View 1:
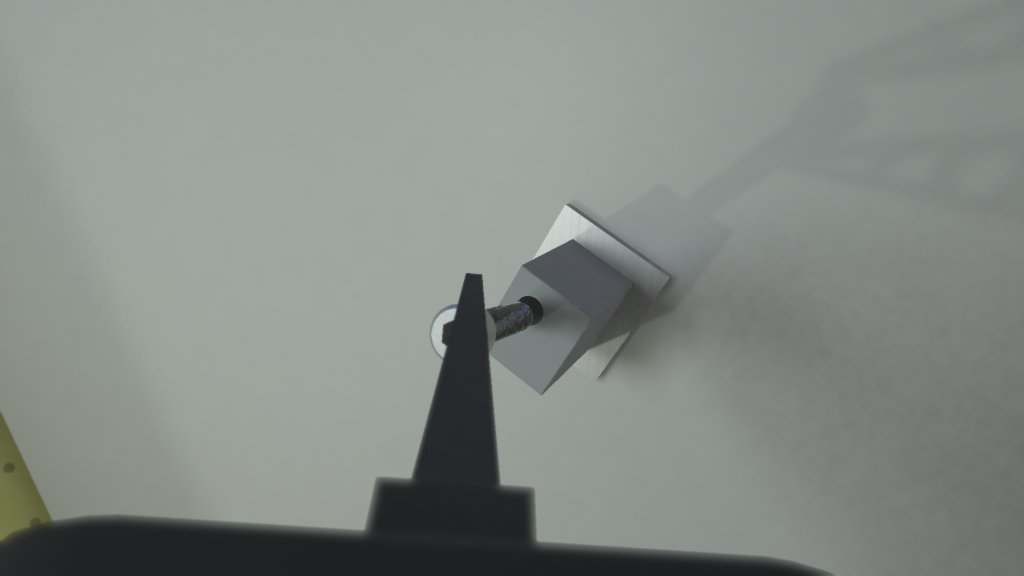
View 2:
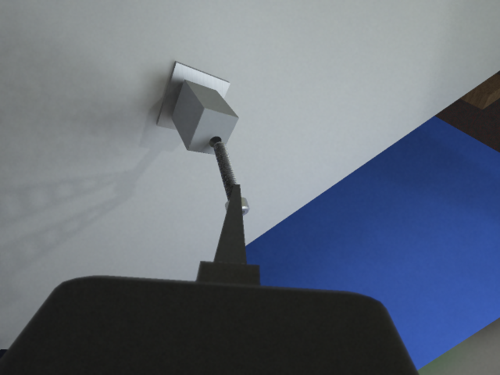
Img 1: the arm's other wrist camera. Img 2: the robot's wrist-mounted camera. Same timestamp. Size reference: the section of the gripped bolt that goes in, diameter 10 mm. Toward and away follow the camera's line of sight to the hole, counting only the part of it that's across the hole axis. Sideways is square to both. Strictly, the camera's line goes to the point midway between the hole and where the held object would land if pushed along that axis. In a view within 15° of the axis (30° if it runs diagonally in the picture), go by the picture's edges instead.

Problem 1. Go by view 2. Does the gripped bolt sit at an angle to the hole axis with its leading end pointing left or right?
Right

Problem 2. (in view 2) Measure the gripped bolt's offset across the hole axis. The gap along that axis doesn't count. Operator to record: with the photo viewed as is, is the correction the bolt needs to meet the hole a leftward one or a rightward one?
Leftward

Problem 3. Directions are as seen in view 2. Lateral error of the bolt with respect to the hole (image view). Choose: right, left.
Right

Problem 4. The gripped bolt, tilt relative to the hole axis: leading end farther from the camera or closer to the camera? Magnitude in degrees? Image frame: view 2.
9° closer

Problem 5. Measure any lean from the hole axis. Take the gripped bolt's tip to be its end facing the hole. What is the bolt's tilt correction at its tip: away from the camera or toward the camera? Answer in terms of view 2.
The tip needs 9° away from the camera.

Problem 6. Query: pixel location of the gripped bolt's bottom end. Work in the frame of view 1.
(518, 316)

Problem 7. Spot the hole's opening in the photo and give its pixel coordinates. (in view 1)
(529, 310)

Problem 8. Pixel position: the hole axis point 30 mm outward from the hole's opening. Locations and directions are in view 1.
(488, 338)

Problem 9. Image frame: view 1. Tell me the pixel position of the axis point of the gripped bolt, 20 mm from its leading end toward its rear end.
(501, 321)

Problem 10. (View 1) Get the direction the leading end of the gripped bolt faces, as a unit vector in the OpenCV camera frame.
[0.27, -0.04, 0.96]

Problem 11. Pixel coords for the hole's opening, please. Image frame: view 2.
(215, 141)

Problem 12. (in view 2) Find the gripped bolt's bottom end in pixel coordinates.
(219, 145)

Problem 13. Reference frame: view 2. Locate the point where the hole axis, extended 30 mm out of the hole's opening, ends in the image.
(230, 165)

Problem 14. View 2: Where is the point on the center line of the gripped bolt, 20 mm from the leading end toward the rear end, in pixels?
(225, 166)

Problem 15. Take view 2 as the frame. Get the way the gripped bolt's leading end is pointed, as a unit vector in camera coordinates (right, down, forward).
[-0.28, -0.85, 0.45]

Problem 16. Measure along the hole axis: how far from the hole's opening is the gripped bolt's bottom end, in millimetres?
6 mm

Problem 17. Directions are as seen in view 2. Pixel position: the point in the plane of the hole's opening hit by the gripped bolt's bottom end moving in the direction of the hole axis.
(216, 141)

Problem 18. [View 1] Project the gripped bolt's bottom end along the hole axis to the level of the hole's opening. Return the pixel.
(526, 311)

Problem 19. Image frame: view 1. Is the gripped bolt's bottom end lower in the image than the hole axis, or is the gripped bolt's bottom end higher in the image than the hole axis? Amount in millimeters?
0 mm

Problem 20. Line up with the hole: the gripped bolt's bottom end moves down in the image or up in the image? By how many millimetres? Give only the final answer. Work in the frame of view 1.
0 mm
